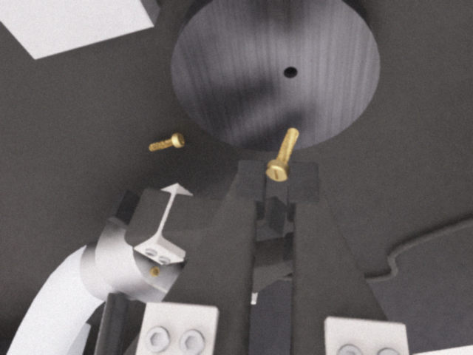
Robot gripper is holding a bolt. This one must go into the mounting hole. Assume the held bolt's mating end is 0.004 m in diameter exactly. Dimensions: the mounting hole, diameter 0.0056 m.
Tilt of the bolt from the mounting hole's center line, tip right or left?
Right
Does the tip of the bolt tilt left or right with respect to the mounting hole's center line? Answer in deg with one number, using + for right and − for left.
17
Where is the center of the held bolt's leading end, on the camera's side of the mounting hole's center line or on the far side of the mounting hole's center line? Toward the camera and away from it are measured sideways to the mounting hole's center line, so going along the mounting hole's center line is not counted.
Far side
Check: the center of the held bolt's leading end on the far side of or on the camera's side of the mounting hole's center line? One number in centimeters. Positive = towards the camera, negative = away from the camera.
-0.4
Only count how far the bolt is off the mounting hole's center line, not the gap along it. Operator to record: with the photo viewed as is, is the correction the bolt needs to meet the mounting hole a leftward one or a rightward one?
Leftward
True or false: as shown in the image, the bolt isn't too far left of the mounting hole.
True
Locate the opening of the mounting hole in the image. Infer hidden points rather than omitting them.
(290, 72)
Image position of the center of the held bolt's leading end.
(293, 132)
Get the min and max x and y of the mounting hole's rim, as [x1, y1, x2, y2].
[283, 66, 297, 78]
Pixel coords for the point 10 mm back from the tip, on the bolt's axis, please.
(285, 152)
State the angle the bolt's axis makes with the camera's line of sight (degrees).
48
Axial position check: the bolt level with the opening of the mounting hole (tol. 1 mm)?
No
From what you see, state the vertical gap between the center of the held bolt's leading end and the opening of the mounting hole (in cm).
2.8
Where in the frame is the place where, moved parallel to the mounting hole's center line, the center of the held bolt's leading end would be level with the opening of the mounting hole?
(292, 80)
